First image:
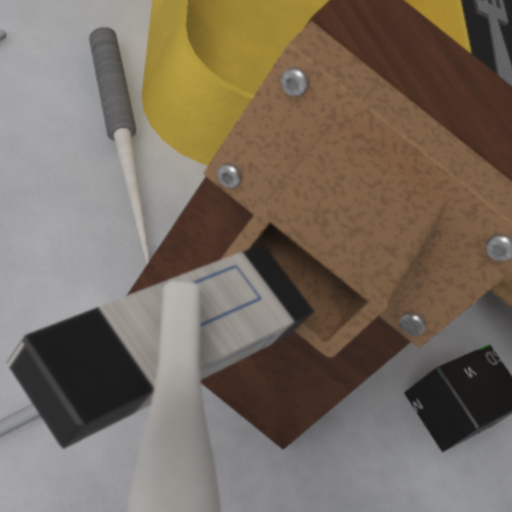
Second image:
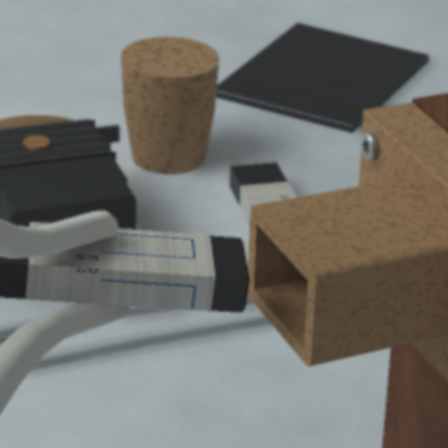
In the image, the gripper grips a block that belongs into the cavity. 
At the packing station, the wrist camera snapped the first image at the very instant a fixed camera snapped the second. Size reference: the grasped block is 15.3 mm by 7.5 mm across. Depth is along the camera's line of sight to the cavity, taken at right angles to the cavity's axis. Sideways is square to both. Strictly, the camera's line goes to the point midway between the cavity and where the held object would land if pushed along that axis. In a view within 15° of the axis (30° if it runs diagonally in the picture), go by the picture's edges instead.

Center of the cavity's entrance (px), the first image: (298, 284)
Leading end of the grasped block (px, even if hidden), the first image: (279, 288)
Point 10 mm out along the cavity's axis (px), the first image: (276, 315)
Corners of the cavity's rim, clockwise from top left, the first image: (269, 221), (368, 301), (326, 342), (233, 267)
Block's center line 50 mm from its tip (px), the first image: (66, 382)
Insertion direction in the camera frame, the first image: [0.48, -0.58, 0.66]
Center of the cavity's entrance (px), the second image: (279, 285)
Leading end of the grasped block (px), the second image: (244, 275)
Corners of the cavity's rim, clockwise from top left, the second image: (256, 223), (308, 280), (304, 348), (253, 289)
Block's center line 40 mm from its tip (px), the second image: (29, 260)
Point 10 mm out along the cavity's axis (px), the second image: (231, 295)
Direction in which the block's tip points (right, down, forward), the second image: [0.97, 0.07, 0.24]
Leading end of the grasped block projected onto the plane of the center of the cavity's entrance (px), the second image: (274, 269)
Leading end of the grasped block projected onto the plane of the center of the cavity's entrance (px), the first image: (293, 268)
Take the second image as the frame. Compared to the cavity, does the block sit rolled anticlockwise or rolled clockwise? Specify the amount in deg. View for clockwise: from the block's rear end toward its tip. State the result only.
Clockwise, 1 degree
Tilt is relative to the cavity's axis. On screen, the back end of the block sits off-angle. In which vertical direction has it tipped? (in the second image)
Up
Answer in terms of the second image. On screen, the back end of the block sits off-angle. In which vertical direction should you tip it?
Down
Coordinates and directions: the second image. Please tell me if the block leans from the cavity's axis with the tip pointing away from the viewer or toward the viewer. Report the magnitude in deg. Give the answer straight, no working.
Toward, 13 degrees
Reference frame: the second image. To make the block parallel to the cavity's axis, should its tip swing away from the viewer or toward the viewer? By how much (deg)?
Away, 13 degrees
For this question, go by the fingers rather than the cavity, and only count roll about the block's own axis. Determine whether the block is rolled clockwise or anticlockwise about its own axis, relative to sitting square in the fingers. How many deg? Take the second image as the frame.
Clockwise, 23 degrees
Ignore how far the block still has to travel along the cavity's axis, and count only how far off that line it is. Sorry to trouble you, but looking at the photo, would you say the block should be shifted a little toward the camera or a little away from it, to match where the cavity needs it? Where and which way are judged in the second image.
toward
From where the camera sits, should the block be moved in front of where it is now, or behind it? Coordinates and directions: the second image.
in front
